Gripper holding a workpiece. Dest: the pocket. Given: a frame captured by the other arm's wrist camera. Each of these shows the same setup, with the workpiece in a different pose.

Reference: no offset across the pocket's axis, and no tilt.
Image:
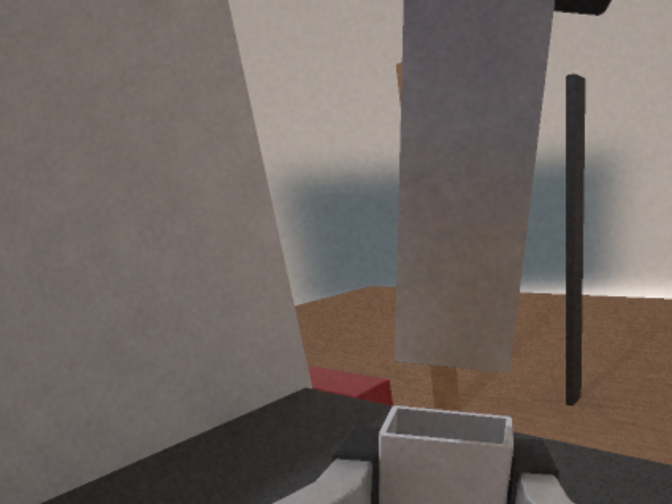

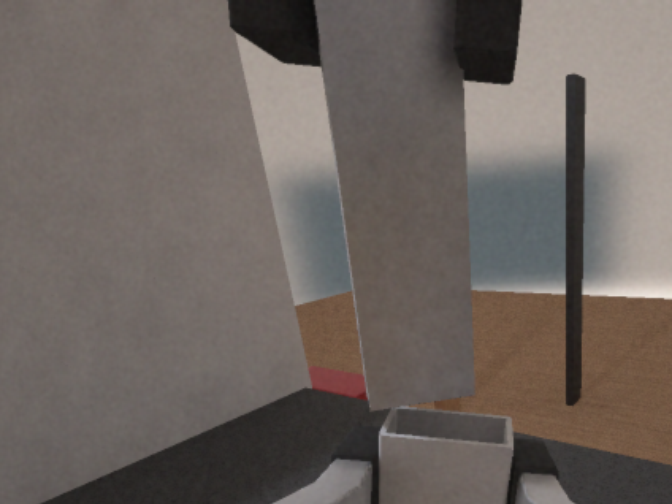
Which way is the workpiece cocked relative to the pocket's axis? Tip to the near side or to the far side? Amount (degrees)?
2° to the far side
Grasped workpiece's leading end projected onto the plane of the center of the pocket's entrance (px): (419, 413)

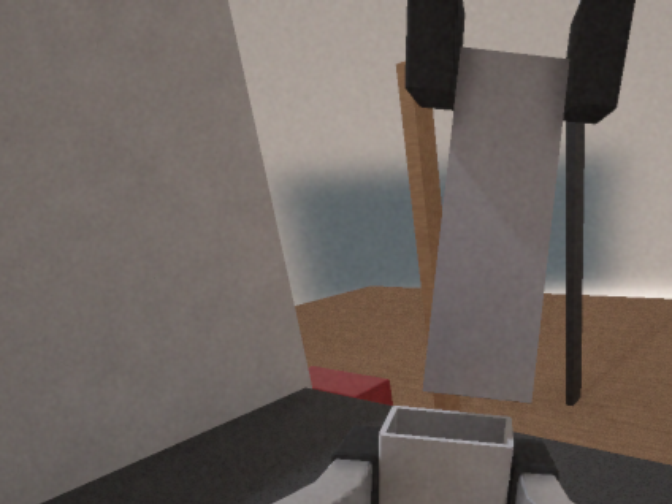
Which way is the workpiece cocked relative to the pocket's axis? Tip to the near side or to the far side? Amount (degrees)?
22° to the near side
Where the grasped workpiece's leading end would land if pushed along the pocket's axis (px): (474, 423)

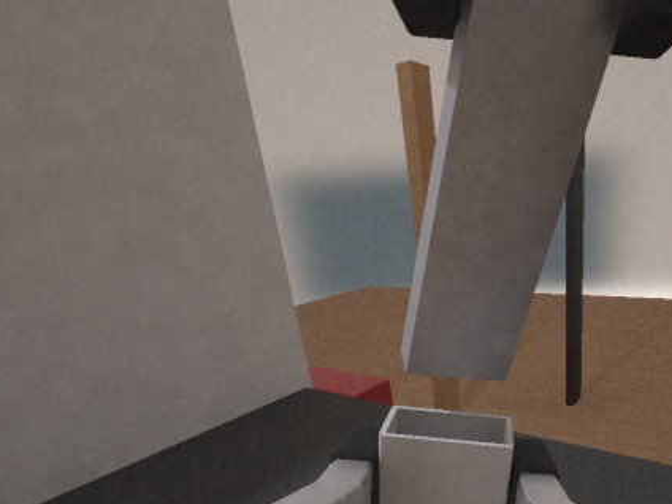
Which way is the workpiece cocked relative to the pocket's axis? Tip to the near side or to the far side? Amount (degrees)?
11° to the far side
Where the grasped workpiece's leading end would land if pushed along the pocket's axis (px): (450, 410)

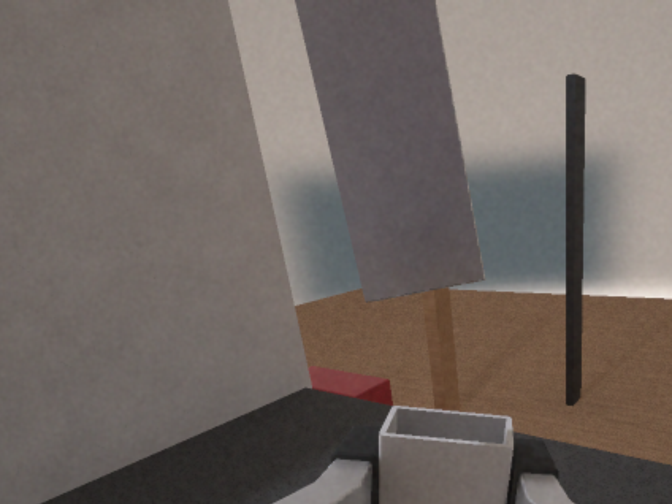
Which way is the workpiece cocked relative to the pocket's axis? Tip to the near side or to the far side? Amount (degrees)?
11° to the near side
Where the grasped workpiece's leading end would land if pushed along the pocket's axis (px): (421, 422)

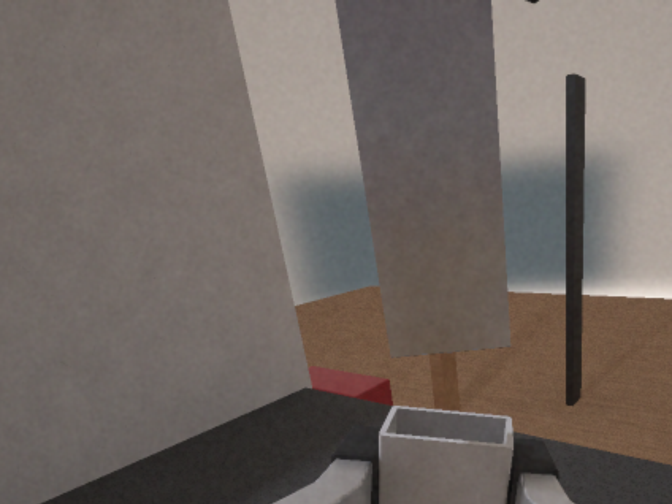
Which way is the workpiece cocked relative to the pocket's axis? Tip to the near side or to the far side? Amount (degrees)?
0°
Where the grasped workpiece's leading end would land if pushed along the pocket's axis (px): (445, 429)

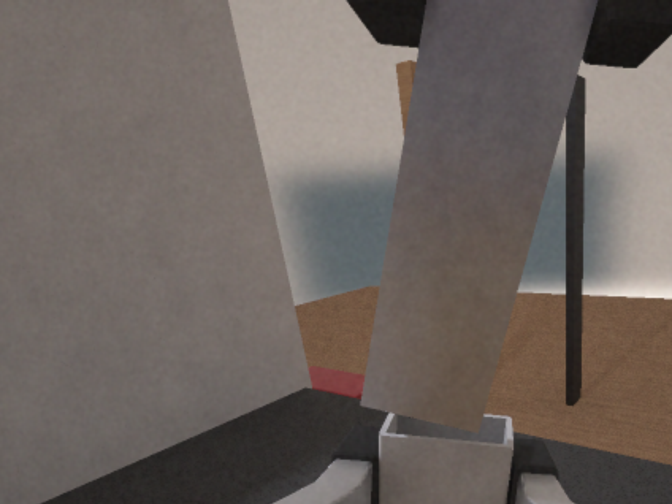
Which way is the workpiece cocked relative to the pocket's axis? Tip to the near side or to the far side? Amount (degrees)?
1° to the far side
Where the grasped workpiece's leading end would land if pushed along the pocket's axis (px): (421, 439)
